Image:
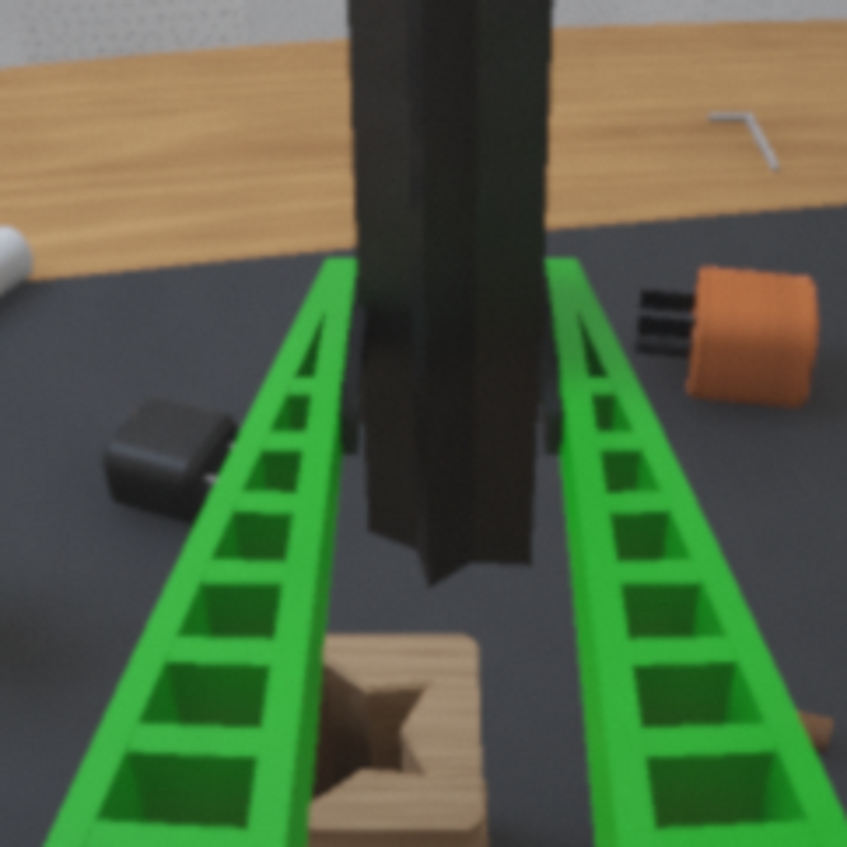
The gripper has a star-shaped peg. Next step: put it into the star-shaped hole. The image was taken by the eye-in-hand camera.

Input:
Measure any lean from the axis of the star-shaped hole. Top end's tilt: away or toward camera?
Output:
away
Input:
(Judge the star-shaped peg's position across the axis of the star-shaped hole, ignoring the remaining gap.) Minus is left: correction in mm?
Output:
-16.1 mm
